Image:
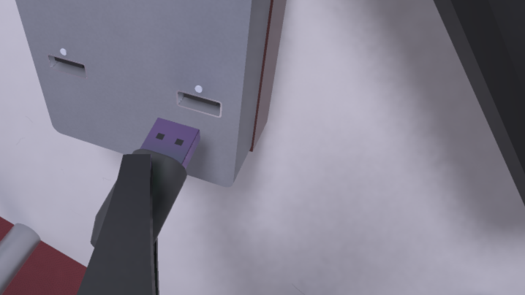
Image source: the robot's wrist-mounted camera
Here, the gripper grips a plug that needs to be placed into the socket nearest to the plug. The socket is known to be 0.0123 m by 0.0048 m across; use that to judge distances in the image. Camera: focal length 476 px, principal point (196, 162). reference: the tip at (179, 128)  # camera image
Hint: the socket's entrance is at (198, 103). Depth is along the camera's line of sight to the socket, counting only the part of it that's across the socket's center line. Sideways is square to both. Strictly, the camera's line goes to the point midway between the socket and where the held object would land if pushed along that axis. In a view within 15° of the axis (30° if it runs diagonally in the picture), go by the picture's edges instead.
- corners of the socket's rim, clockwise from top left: (177, 91), (220, 102), (219, 116), (178, 104)
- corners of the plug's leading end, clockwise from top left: (157, 116), (200, 128), (200, 139), (159, 127)
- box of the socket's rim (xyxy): [177, 91, 220, 116]
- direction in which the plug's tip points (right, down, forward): [0.38, -0.78, 0.50]
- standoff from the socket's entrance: 8 mm
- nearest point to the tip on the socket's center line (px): (186, 123)
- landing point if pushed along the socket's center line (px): (192, 108)
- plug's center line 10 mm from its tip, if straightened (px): (162, 153)
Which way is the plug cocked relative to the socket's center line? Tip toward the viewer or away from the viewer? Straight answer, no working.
toward
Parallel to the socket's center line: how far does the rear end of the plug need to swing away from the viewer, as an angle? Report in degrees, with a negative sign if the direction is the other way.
-8
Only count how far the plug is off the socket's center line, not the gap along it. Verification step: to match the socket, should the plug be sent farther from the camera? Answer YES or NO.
NO
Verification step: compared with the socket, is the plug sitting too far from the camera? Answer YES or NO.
YES
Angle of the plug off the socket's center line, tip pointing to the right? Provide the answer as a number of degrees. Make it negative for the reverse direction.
-4
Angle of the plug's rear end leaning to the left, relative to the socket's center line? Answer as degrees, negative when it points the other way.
-4
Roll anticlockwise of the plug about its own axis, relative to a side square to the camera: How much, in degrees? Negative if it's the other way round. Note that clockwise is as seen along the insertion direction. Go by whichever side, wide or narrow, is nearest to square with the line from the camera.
+21
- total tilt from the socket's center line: 9°
